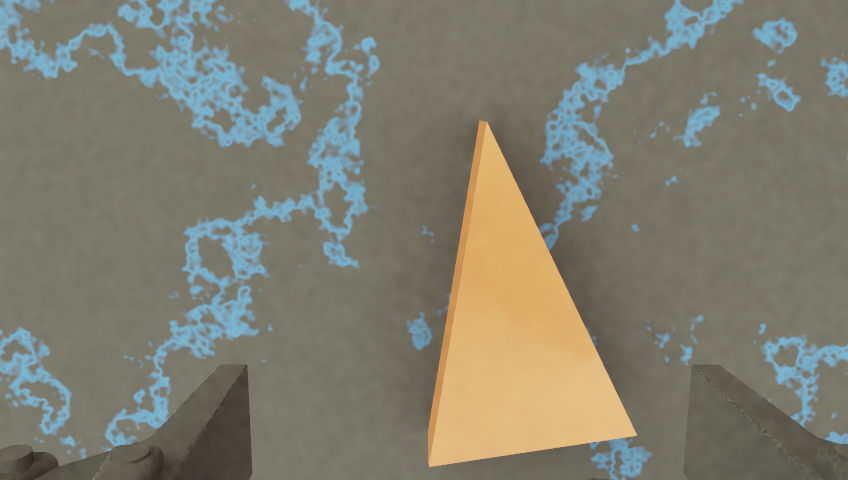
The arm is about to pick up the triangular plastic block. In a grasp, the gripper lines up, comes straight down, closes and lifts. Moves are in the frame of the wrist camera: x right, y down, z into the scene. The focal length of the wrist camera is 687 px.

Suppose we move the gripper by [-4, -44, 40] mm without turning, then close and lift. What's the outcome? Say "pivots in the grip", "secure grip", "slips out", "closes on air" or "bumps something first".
secure grip

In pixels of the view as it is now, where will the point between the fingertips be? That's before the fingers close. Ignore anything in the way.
[442, 199]

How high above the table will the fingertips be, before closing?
8 mm
